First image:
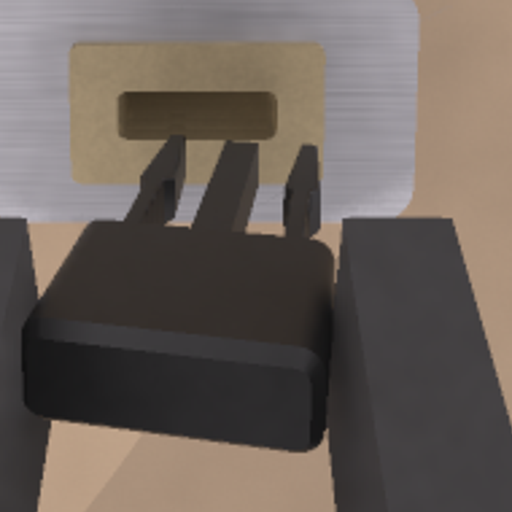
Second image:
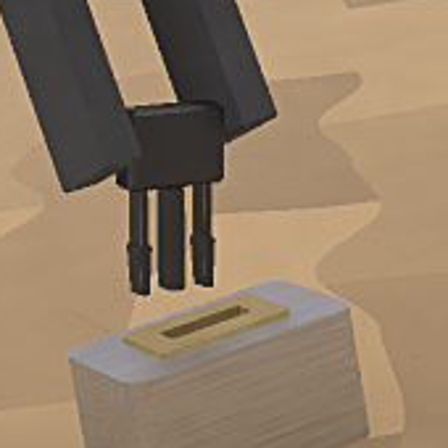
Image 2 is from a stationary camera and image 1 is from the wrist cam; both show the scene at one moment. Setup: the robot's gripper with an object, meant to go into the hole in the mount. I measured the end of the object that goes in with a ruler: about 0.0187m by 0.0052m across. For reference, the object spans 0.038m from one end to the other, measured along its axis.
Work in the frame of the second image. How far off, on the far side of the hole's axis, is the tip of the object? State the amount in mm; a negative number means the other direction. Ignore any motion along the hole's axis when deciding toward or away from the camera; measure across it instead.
-0.7

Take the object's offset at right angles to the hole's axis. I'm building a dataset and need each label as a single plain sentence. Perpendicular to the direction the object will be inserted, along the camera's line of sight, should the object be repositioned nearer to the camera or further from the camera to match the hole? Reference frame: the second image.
It should be repositioned further from the camera.

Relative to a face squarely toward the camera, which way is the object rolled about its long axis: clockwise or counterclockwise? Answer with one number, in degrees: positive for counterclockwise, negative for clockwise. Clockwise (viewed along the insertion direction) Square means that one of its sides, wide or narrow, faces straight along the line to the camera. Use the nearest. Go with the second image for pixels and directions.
30

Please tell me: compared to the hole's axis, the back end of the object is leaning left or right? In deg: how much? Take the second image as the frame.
Right, 9°

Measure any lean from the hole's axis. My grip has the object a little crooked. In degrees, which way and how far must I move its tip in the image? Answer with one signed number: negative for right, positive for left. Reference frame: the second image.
-9°

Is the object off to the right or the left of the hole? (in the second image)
It's off to the left.

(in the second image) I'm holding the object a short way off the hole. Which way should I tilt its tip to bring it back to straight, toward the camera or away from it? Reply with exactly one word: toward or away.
away

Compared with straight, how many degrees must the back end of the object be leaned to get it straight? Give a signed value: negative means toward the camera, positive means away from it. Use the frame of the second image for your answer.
-5°
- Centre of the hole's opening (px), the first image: (197, 115)
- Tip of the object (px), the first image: (242, 161)
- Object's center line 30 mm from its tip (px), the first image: (187, 324)
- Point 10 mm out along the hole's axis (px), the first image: (195, 150)
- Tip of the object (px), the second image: (171, 289)
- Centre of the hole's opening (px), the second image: (205, 322)
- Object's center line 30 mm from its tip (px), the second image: (169, 144)
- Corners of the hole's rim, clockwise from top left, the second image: (157, 333), (237, 305), (253, 311), (172, 339)
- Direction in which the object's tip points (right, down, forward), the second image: [0.02, 1.00, 0.08]
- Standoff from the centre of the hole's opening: 8.4 mm
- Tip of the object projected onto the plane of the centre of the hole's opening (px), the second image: (178, 327)
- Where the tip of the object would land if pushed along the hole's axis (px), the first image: (240, 131)

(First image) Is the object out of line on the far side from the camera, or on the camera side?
On the far side from the camera, 2.1 mm.

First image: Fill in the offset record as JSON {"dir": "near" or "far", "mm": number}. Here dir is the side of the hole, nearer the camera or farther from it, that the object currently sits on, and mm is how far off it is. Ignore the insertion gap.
{"dir": "far", "mm": 2.1}
